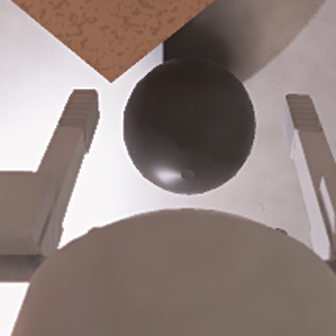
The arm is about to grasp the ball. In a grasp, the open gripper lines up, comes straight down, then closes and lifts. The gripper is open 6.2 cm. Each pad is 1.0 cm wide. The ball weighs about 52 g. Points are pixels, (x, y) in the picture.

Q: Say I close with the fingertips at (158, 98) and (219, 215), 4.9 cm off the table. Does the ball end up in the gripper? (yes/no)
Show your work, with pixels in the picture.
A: Way in: clear.
The fingers overlap it by 0.5 cm from their tips.
They meet a corner or a slope.
That's too steep for friction to hold.
Answer: no
